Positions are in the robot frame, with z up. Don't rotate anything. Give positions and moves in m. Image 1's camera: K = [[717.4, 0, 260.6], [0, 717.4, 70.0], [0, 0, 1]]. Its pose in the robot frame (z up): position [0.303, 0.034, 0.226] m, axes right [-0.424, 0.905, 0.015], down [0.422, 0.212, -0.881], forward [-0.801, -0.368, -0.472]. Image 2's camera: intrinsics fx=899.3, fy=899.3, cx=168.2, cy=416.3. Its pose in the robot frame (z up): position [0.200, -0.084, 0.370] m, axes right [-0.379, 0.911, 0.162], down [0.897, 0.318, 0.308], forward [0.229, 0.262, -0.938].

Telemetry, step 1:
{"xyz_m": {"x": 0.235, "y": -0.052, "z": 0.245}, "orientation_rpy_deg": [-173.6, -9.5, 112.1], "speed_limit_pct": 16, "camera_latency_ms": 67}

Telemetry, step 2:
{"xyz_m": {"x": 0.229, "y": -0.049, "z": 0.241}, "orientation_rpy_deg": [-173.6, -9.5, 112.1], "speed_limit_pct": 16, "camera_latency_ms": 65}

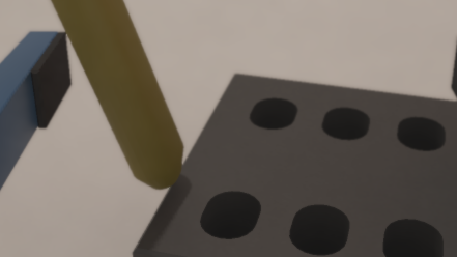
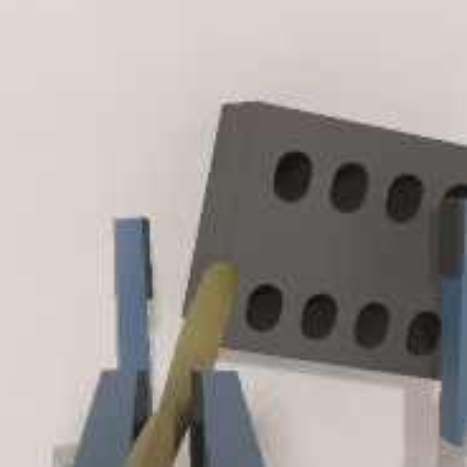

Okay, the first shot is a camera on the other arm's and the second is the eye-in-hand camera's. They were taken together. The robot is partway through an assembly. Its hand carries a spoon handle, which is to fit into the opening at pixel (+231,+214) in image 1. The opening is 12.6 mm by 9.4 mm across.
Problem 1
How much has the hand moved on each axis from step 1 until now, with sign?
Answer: {"x": -0.006, "y": 0.003, "z": -0.004}
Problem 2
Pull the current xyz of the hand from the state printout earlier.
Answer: {"x": 0.229, "y": -0.049, "z": 0.241}
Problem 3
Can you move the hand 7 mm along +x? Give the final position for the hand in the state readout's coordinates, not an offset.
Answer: {"x": 0.236, "y": -0.049, "z": 0.241}
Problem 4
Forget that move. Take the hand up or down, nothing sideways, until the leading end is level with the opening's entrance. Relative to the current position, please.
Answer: {"x": 0.000, "y": 0.000, "z": -0.002}
